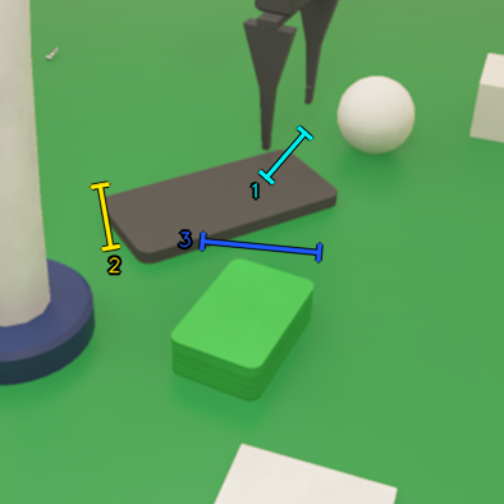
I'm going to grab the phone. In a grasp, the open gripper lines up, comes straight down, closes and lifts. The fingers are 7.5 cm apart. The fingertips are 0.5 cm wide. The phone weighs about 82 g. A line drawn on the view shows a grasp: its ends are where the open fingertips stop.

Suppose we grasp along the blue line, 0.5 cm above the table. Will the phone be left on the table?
Yes.
